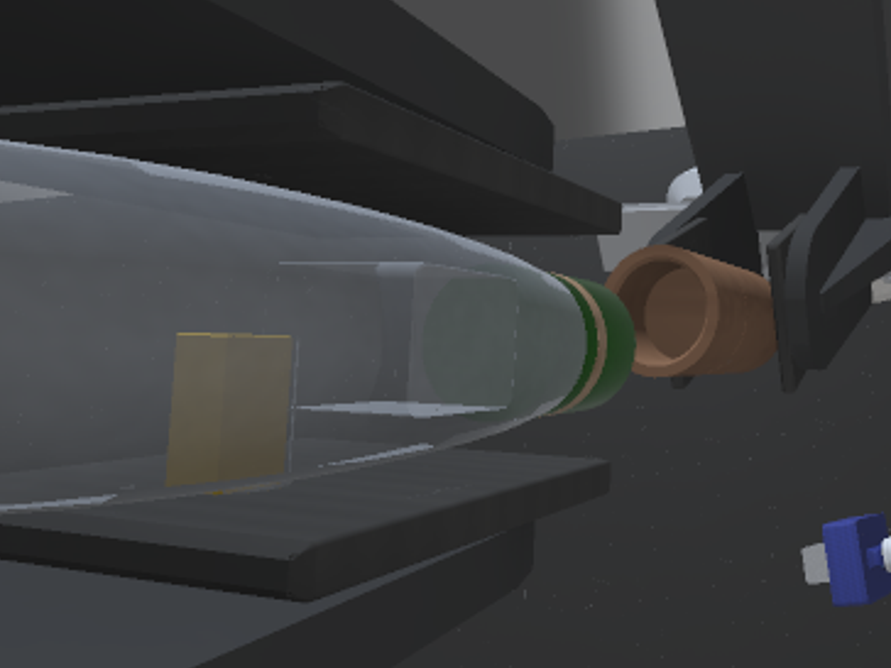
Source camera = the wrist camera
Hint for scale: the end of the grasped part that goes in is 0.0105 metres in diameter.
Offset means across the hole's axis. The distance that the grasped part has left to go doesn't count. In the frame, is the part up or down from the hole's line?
It's down from the line in the frame.
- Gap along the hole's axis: 23.4 mm

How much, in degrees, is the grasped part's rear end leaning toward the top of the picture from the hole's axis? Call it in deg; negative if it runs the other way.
0
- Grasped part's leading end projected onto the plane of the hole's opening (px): (705, 348)
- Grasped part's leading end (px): (579, 345)

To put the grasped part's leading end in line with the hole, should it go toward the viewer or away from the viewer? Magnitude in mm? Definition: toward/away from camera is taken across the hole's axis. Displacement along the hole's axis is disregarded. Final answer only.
6.4 mm away

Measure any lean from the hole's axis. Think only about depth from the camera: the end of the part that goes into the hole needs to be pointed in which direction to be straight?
Toward the camera

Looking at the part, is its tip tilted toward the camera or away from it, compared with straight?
away
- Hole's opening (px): (657, 310)
